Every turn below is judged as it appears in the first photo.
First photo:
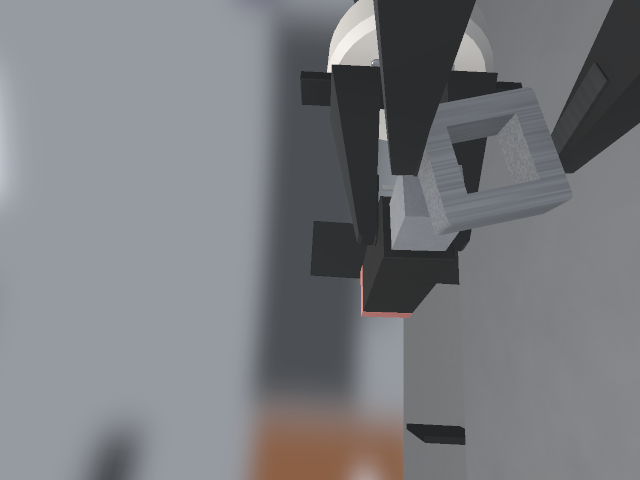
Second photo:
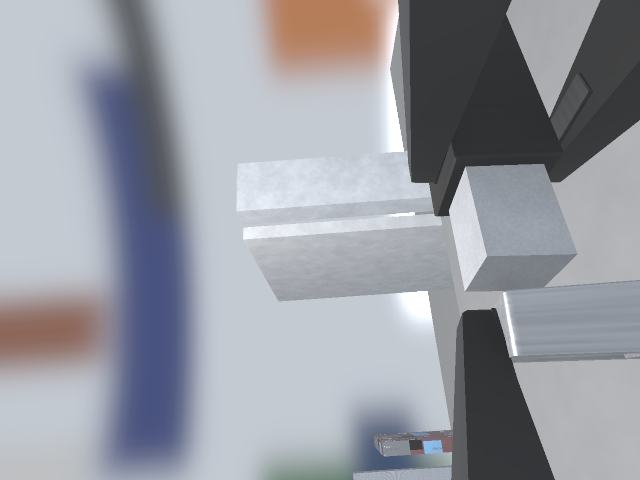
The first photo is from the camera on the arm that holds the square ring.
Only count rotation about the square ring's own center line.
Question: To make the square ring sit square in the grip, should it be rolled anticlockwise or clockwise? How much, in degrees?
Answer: 11° clockwise
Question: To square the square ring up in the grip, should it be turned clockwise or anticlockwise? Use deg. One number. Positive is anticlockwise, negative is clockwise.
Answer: -11
